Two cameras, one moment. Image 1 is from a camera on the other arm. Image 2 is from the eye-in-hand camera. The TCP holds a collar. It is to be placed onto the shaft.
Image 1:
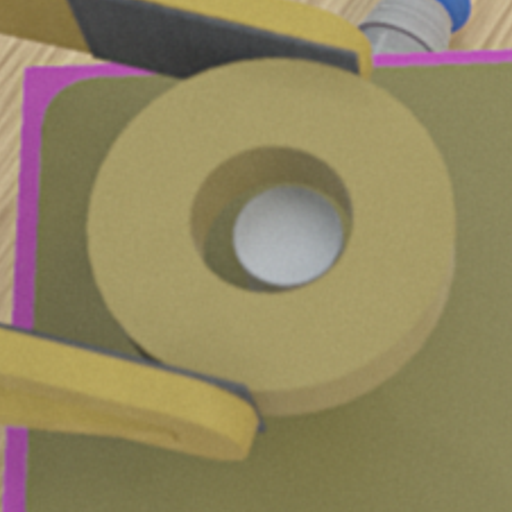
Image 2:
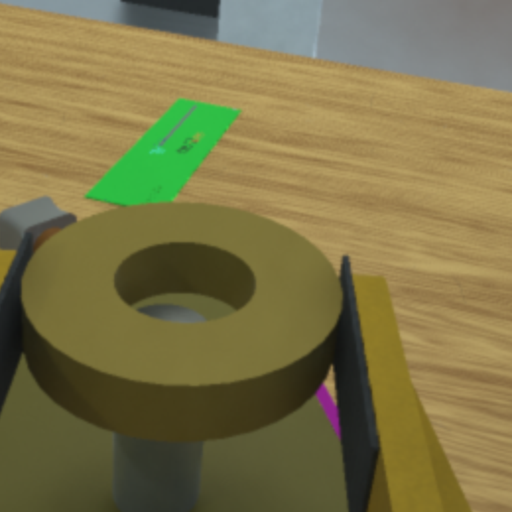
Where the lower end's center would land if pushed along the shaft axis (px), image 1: (281, 252)
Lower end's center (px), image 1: (281, 252)
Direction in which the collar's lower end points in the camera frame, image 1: [-0.01, 0.28, 0.96]
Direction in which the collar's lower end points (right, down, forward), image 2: [-0.10, 0.89, 0.45]
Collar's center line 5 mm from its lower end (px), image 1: (276, 233)
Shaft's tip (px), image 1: (288, 234)
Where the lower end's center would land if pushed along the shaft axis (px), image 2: (182, 333)
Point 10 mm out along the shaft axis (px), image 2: (167, 271)
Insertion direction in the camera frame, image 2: [-0.11, 0.89, 0.45]
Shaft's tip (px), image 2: (164, 332)
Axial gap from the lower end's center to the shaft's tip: 0.2 mm
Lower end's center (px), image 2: (182, 332)
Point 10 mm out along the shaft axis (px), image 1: (277, 195)
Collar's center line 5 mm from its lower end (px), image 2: (184, 303)
